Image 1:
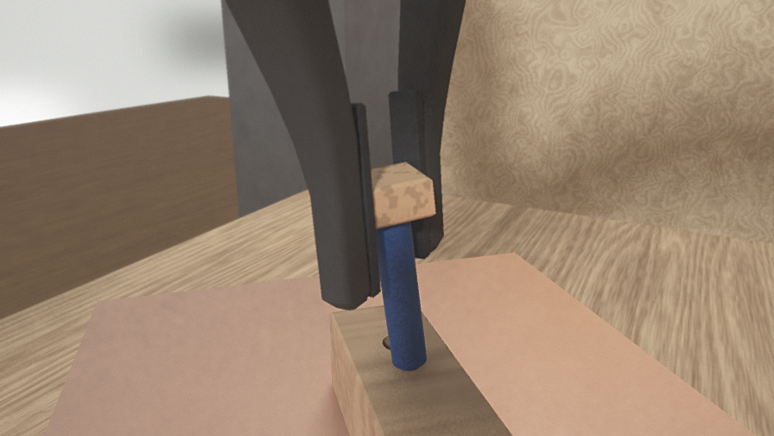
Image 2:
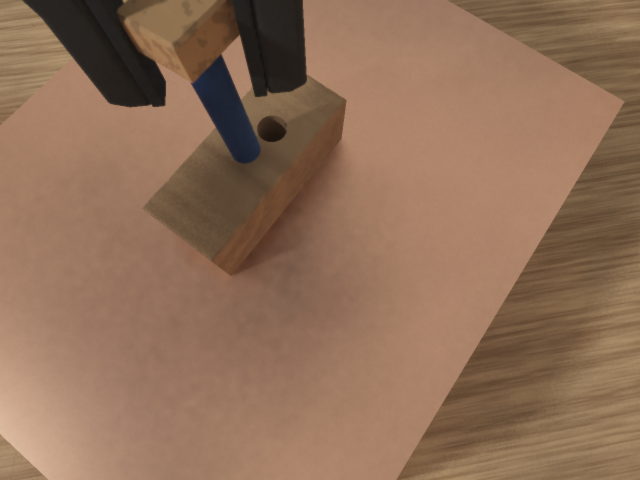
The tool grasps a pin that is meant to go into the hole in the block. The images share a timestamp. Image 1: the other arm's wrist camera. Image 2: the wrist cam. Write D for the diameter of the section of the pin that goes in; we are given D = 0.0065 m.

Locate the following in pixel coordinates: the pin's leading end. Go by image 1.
(409, 363)

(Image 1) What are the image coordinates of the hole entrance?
(399, 342)

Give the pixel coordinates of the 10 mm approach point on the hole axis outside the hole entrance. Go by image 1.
(399, 297)

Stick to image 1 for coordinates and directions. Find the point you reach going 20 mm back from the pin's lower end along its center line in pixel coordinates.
(397, 266)

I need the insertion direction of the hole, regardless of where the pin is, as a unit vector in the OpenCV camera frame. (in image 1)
[0.00, 0.95, 0.33]

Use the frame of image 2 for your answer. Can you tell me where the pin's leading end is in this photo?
(247, 152)

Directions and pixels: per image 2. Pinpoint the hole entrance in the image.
(272, 128)

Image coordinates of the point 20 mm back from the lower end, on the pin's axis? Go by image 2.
(215, 88)

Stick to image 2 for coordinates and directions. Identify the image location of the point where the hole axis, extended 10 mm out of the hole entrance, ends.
(266, 102)

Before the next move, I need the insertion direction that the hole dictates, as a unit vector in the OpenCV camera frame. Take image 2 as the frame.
[-0.01, 0.25, 0.97]

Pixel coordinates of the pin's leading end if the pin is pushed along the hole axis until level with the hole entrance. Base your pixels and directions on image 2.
(247, 153)

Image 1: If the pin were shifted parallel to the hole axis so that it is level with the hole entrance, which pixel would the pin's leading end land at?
(409, 365)

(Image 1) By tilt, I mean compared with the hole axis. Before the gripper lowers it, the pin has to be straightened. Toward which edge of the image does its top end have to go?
Right

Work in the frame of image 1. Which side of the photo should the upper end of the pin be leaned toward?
The right.

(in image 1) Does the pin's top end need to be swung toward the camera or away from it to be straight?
The top end needs to be swung away from the camera.

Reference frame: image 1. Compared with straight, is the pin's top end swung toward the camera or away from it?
The top end is swung toward the camera.

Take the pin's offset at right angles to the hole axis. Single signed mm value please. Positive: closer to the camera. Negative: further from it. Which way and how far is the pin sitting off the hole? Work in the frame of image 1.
7.9

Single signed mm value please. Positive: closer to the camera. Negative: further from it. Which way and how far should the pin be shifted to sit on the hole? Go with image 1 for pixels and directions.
-7.9

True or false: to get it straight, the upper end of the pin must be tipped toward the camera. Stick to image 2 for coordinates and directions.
True
